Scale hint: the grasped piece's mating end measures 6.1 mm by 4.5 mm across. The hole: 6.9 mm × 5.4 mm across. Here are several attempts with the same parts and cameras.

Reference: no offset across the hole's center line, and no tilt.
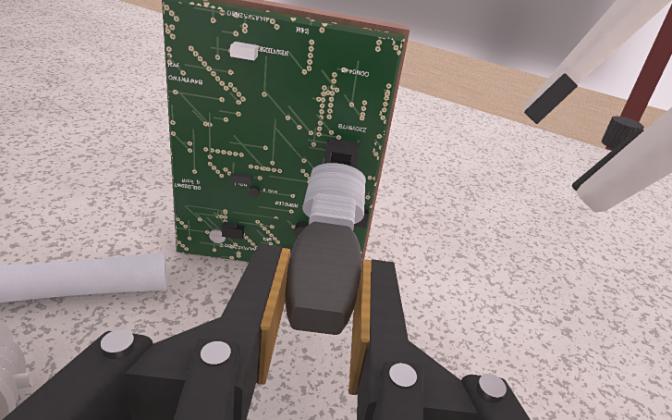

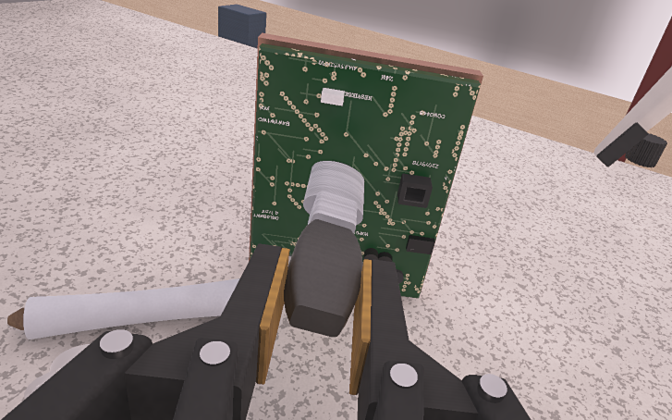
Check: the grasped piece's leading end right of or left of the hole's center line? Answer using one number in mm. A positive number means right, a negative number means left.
-26
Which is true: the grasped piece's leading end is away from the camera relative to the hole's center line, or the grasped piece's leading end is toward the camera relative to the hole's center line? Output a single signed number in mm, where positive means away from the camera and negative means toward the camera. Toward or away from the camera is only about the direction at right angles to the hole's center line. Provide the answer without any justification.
-17
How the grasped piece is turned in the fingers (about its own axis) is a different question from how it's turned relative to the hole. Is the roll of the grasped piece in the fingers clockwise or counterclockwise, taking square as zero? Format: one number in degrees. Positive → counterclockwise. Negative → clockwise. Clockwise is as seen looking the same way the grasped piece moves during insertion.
-11
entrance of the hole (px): (415, 195)
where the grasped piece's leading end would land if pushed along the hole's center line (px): (341, 154)
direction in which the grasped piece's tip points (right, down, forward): [0.00, -0.52, 0.85]

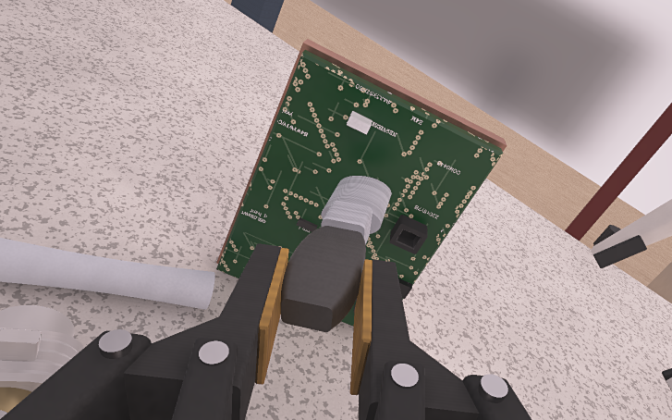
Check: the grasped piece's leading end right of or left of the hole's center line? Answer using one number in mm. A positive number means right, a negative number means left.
-16
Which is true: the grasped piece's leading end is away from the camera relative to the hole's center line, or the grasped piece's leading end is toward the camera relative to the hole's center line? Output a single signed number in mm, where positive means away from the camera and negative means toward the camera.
-23
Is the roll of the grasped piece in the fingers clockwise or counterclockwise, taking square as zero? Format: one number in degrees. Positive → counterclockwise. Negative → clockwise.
3
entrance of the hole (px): (408, 239)
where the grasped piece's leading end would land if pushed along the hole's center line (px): (368, 178)
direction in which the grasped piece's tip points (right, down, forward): [0.17, -0.43, 0.89]

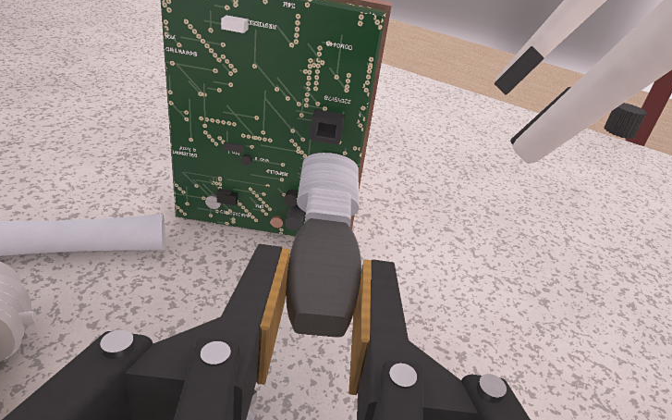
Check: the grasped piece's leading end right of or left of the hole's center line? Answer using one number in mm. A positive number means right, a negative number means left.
4
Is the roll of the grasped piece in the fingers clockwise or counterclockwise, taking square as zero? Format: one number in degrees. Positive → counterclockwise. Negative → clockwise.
-1
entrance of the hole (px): (326, 130)
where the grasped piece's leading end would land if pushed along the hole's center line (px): (338, 131)
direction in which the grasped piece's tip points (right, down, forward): [-0.04, -0.58, 0.81]

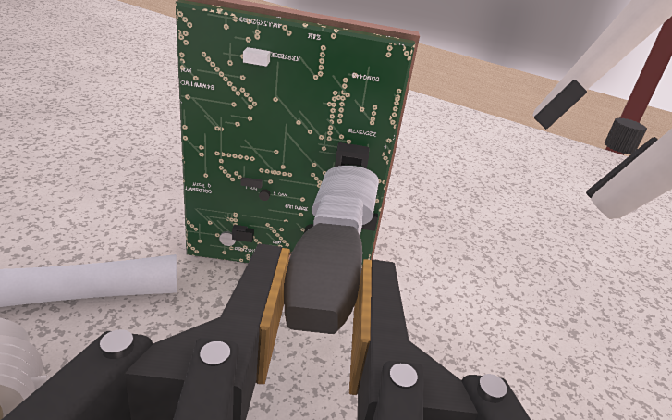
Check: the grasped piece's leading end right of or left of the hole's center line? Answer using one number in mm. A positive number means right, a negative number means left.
1
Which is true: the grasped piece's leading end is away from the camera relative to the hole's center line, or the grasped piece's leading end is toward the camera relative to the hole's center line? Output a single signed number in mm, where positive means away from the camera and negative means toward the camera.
-1
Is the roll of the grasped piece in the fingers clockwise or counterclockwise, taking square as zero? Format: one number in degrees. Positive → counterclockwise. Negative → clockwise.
6
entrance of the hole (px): (351, 165)
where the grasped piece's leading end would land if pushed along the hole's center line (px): (354, 161)
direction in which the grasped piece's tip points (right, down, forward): [0.09, -0.50, 0.86]

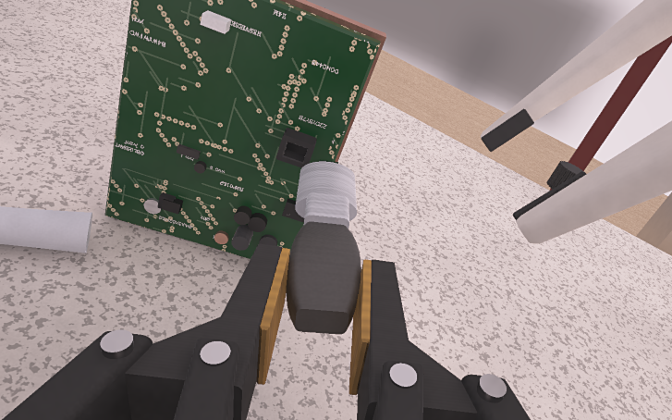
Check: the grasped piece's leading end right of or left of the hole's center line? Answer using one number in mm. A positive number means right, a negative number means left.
12
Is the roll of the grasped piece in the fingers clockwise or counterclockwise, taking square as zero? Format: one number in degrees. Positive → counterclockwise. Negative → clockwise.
0
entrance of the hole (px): (295, 152)
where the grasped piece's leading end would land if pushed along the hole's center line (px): (329, 159)
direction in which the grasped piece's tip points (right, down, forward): [-0.06, -0.53, 0.85]
